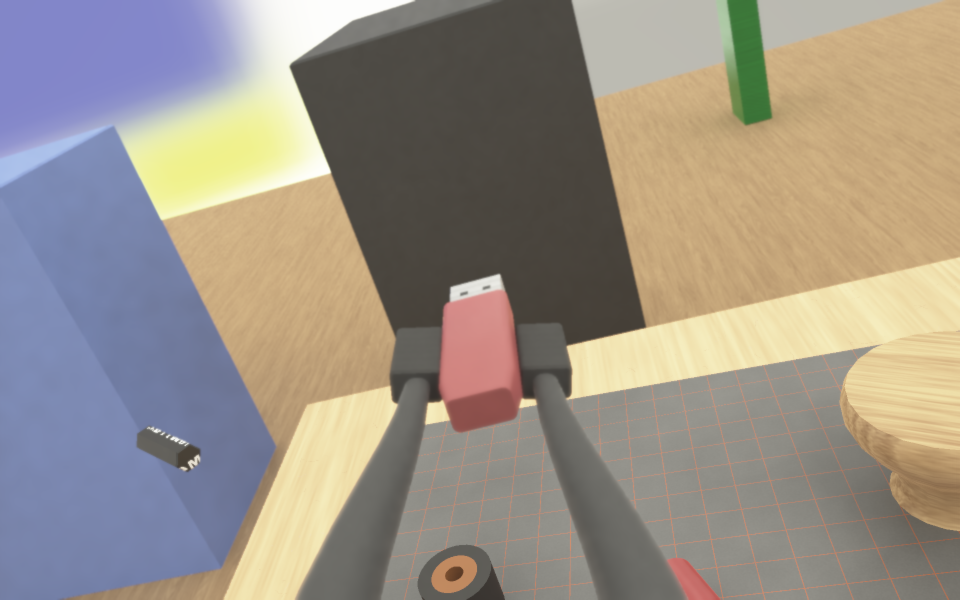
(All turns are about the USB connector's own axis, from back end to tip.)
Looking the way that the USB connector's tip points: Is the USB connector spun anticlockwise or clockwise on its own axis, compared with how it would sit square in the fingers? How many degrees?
anticlockwise, 14°

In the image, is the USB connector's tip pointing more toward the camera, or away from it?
away

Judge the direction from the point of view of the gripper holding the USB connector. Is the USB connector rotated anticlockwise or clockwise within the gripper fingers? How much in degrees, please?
anticlockwise, 14°

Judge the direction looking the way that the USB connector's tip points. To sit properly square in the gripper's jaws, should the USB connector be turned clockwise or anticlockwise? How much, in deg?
clockwise, 14°

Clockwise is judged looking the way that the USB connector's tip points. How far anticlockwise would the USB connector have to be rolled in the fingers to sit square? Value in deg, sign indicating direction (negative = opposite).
-14
